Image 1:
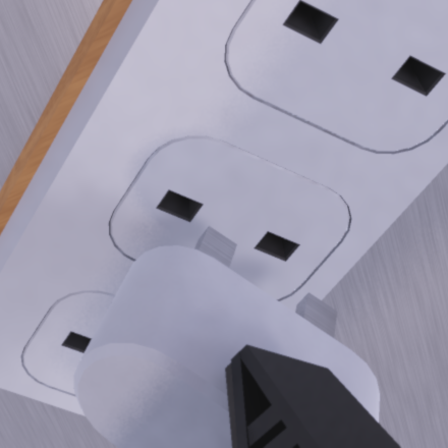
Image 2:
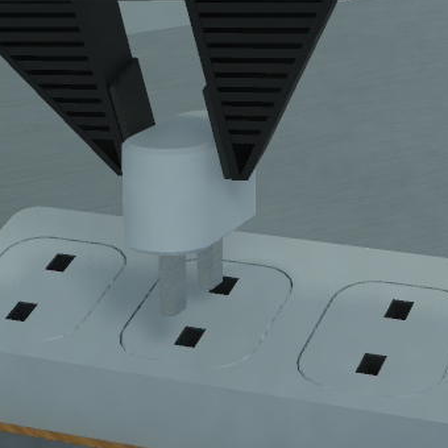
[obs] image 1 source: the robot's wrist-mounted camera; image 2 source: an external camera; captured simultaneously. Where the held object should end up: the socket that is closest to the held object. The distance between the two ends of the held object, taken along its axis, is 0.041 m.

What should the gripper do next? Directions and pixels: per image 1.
Swing the held object's back end 15° right and 10° farther from the camera, pivoting on its leading end. Shift the held object 6.3 mm left and 4.3 mm closer to the camera. Then guide it straight in.
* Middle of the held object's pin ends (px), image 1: (267,273)
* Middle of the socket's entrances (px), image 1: (229,226)
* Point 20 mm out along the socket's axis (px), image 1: (236,308)
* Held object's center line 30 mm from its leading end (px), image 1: (233,397)
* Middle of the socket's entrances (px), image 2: (207,310)
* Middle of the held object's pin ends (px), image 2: (192,299)
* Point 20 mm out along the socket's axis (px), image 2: (198,241)
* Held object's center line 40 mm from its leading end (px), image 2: (190,133)
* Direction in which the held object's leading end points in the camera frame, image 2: [0.00, 0.97, 0.25]
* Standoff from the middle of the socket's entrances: 8.7 mm
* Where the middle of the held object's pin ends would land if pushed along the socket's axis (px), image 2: (196,328)
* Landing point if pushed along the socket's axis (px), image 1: (262,239)
